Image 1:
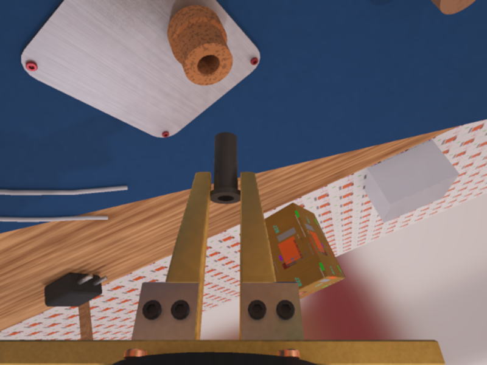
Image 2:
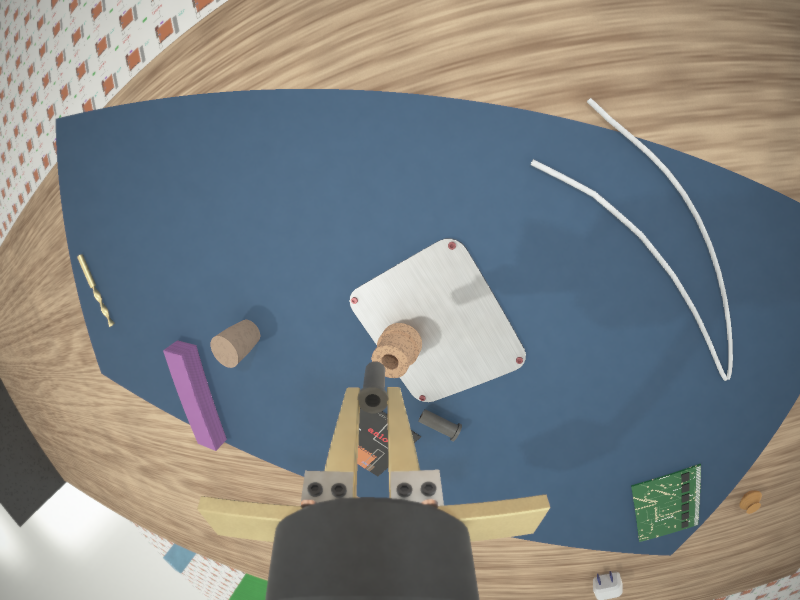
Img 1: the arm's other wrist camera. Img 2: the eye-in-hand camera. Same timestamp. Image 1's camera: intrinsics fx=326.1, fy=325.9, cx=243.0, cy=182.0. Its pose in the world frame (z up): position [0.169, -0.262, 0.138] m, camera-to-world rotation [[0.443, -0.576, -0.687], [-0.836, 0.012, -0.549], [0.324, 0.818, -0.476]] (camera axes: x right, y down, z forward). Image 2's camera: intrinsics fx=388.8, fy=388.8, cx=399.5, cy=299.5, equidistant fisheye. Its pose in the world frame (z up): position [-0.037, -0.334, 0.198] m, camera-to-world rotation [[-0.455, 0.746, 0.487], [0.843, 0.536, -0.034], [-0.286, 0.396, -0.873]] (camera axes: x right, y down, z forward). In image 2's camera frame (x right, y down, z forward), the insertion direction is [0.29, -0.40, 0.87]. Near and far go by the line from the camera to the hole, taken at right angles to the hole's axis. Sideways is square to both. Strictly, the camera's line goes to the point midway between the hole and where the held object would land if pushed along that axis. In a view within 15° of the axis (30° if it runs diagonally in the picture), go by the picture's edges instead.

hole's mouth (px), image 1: [208, 65]
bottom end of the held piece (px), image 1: [225, 138]
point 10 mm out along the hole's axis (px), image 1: [215, 81]
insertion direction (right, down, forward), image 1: [-0.32, -0.82, 0.48]
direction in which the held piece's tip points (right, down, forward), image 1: [-0.02, -0.92, 0.39]
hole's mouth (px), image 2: [389, 362]
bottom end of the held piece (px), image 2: [375, 370]
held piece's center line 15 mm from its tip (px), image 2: [373, 386]
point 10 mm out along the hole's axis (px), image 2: [384, 372]
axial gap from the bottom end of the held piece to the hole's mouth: 29 mm
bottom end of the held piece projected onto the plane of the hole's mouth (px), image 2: [393, 341]
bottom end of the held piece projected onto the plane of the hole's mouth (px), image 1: [207, 91]
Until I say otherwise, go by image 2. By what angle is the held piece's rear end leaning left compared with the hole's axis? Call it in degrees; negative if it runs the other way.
-13
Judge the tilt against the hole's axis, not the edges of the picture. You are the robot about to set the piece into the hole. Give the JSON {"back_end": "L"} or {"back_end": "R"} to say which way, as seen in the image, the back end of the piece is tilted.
{"back_end": "R"}
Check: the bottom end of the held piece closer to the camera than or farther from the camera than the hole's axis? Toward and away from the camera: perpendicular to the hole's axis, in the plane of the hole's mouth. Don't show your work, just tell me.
closer
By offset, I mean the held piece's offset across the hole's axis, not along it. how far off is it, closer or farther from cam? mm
closer, 14 mm
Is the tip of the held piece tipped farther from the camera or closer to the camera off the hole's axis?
farther
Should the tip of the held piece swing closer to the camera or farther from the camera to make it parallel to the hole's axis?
closer
